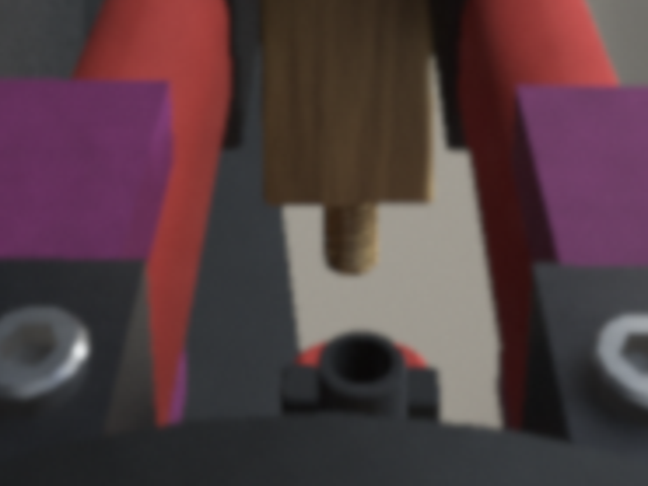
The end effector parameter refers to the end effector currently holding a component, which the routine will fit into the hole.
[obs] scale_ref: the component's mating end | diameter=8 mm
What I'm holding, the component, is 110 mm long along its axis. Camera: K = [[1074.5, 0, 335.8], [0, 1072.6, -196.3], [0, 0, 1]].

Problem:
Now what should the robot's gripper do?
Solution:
Tilt the component's rear end 2° closer to the camera, pivoting on its tip. Shift the component 2 mm right and 2 mm closer to the camera. Then guide it straight in.

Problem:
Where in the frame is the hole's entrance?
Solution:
(361, 360)

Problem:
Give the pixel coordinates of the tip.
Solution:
(351, 260)

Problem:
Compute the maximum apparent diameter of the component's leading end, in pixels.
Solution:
55

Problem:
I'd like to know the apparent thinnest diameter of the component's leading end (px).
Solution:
34

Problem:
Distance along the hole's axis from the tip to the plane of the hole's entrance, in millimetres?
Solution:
15 mm

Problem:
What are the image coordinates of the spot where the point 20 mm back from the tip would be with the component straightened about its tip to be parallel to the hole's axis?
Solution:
(352, 132)

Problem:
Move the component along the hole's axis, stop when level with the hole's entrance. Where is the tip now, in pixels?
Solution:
(350, 352)
